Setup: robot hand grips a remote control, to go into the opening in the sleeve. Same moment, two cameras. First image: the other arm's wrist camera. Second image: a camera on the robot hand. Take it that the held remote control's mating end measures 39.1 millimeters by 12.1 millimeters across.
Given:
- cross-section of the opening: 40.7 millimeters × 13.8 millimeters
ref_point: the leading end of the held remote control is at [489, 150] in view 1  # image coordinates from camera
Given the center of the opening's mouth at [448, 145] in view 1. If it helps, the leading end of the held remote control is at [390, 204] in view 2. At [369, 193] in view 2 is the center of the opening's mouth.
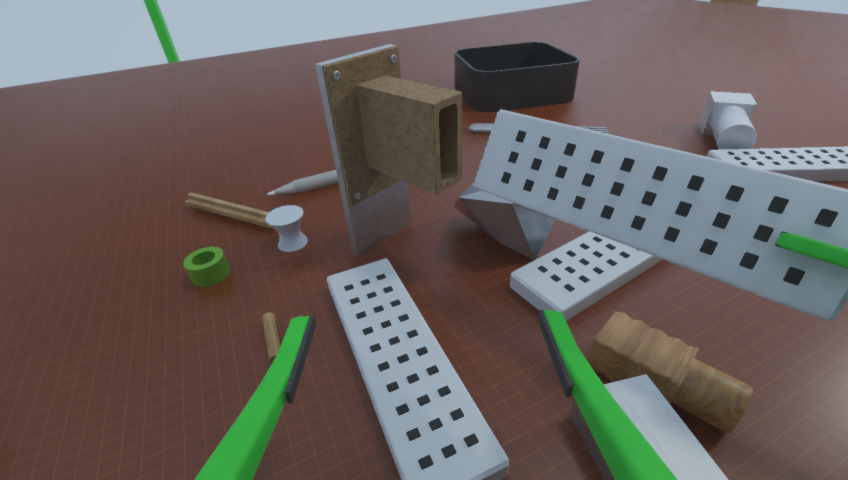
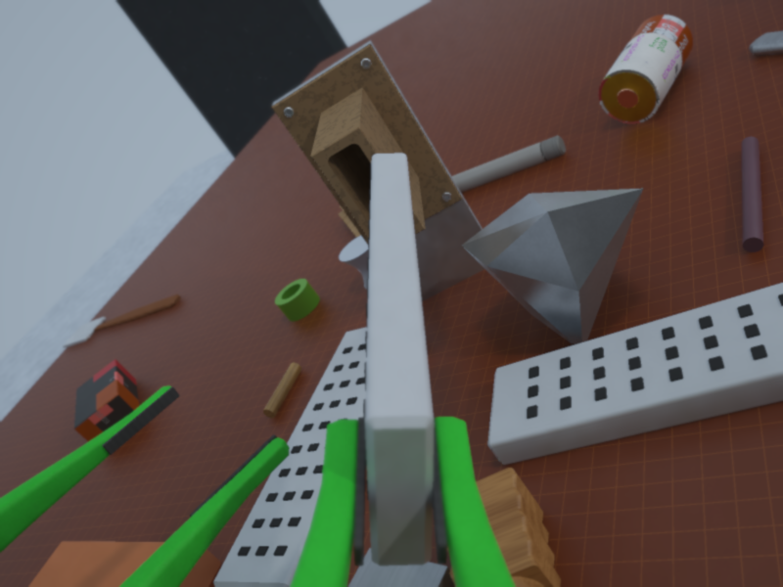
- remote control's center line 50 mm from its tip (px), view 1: [585, 179]
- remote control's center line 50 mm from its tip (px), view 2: [392, 272]
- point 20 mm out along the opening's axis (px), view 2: [369, 215]
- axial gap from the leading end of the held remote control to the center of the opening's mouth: 19.4 mm
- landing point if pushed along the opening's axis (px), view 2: [389, 184]
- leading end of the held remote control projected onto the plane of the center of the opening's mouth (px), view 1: [459, 141]

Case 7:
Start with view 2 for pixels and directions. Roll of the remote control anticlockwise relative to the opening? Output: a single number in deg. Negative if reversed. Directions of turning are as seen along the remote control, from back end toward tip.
-30

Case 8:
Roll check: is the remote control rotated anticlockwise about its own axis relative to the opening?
no

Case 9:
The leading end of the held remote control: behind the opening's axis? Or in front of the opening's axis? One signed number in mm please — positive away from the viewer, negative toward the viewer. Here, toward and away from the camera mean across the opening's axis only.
-4.0

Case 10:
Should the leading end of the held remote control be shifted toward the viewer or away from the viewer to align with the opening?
away

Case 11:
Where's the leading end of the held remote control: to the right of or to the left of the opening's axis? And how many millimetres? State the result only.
right, 7.6 mm

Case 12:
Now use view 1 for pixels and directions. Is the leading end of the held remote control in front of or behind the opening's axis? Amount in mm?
behind, 7.7 mm

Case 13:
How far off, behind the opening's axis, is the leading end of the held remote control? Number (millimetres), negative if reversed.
7.7
